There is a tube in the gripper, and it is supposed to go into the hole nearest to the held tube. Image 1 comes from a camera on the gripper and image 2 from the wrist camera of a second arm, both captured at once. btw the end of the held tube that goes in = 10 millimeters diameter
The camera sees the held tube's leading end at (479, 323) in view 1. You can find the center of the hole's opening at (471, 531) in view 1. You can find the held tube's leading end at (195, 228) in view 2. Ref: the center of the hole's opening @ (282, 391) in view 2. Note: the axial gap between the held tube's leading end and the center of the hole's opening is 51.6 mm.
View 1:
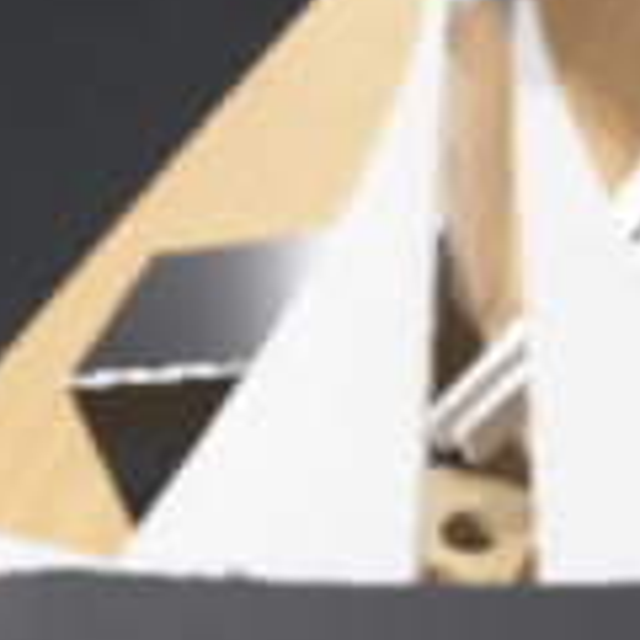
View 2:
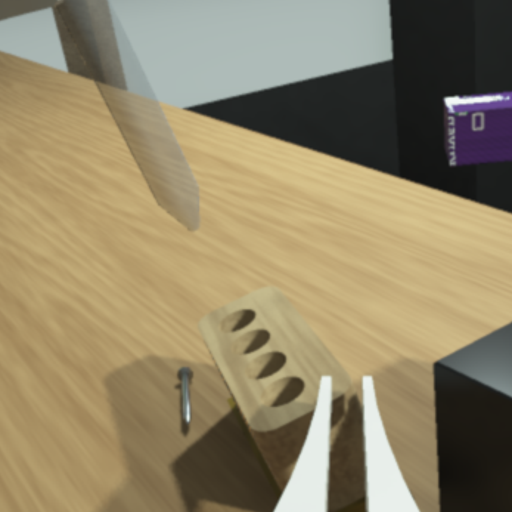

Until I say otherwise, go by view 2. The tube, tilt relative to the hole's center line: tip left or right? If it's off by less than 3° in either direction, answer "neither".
neither

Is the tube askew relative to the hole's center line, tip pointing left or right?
right
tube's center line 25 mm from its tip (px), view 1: (479, 199)
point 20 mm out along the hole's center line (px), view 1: (467, 457)
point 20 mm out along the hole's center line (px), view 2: (255, 331)
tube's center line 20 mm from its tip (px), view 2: (155, 149)
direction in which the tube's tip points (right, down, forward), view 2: [0.32, 0.75, 0.58]
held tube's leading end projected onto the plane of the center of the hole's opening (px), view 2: (273, 398)
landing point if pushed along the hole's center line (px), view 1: (489, 531)

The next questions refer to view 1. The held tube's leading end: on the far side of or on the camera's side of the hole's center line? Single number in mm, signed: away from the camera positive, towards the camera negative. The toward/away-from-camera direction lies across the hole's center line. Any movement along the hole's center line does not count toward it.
-0.3
